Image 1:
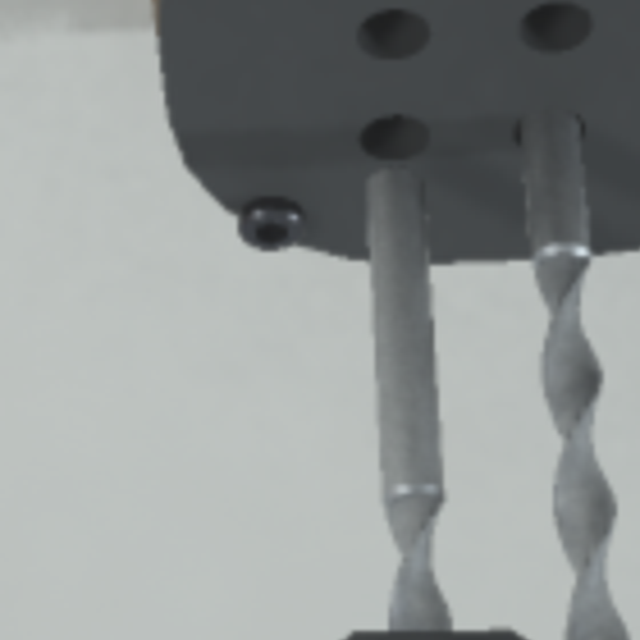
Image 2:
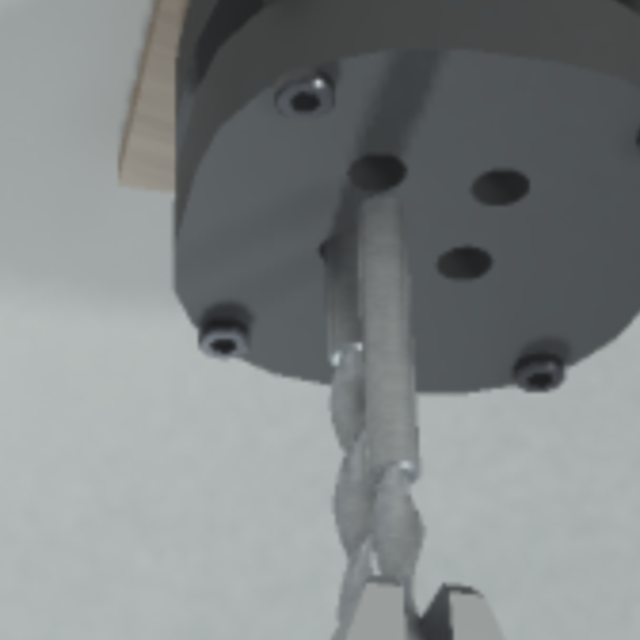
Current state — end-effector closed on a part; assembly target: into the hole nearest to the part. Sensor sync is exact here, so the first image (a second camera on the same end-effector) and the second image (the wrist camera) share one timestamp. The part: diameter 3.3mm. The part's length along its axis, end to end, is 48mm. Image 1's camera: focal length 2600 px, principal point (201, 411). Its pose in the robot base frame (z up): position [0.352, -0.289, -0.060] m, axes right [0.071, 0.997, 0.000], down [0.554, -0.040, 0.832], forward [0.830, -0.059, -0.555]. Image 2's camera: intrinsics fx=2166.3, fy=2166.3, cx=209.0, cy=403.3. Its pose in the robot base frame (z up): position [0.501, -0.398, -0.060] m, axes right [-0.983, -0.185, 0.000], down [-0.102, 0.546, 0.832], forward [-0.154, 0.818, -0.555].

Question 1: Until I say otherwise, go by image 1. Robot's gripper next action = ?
It's lined up and straight, so guide it straight in.
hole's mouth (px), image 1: (394, 138)
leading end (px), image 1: (394, 181)
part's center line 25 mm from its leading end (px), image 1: (417, 559)
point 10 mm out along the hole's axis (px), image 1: (402, 277)
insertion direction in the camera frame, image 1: [0.00, -0.83, 0.56]
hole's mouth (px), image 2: (377, 172)
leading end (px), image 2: (379, 207)
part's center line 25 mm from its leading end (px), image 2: (397, 523)
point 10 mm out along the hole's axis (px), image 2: (383, 288)
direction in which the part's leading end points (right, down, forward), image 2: [0.00, -0.83, 0.55]
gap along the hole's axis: 3.2 mm
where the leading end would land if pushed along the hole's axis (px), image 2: (377, 171)
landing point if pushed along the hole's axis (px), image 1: (392, 138)
